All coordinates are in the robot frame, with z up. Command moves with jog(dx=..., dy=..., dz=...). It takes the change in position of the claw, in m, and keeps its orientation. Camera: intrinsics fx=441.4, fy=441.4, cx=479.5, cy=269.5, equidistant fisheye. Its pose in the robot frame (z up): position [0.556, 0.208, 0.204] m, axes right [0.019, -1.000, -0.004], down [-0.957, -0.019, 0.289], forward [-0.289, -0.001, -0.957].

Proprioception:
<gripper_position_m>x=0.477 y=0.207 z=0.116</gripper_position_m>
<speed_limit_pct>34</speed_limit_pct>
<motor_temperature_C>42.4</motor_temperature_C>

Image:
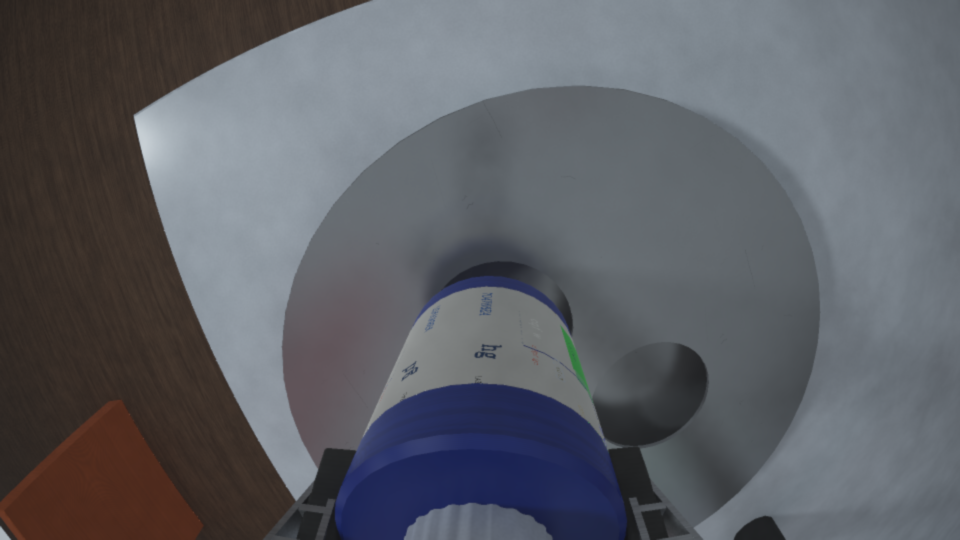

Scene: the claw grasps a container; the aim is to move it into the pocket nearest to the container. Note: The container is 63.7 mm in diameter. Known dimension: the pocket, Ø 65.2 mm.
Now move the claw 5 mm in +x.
jog(dx=0.005, dy=0.000, dz=0.000)
